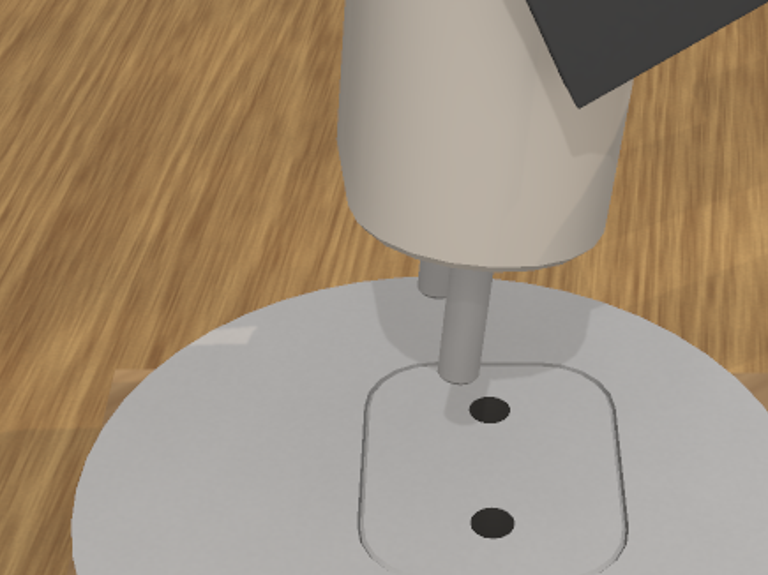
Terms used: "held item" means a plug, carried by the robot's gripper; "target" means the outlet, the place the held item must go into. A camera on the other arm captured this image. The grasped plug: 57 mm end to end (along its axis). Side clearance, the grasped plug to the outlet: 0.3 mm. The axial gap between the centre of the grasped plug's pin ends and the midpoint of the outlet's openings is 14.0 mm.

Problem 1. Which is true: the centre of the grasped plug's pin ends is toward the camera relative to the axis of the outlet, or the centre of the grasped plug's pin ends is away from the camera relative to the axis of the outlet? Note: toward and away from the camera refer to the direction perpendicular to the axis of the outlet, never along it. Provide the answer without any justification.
Away
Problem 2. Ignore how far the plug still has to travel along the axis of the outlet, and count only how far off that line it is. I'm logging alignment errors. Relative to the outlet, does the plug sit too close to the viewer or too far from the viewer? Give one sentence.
It sits too far from the viewer.
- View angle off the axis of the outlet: 48.1 degrees
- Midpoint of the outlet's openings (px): (491, 464)
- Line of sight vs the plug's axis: 62.6 degrees
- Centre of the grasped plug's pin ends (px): (446, 332)
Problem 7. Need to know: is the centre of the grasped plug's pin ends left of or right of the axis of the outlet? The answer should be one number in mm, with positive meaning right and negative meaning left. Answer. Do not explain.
-5.5
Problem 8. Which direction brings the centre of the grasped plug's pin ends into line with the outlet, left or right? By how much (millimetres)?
Right, 5.5 mm
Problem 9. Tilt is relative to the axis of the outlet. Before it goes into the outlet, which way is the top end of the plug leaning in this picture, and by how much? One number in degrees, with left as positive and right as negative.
-5.1°
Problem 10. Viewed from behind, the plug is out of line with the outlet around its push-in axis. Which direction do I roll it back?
Clockwise
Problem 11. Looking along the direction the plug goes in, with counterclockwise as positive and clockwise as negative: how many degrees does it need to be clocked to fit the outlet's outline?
-6.7°
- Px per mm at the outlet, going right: 8.8
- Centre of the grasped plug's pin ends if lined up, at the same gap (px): (496, 365)
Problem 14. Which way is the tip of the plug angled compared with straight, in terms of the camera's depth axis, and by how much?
Toward the camera, 9.4°
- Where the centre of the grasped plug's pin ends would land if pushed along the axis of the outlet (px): (444, 431)
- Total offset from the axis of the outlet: 7.7 mm
